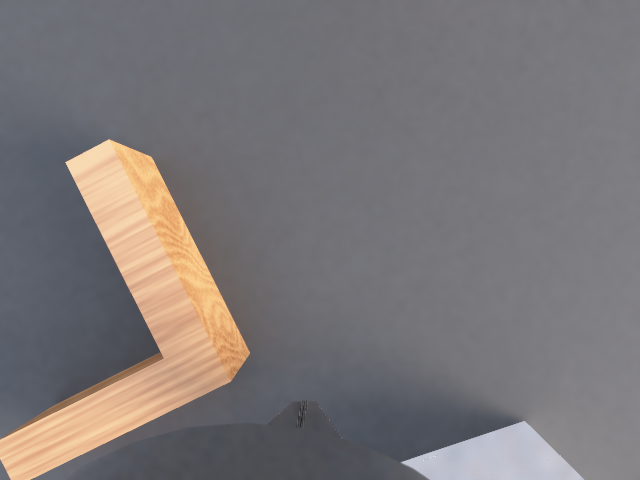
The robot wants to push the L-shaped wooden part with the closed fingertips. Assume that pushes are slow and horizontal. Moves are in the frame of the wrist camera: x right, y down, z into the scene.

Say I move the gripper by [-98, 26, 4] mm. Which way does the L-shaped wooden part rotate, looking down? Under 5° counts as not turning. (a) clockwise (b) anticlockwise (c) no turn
c

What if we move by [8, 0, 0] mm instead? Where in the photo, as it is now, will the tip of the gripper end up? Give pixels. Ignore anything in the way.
[329, 406]

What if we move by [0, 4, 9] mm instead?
[305, 407]
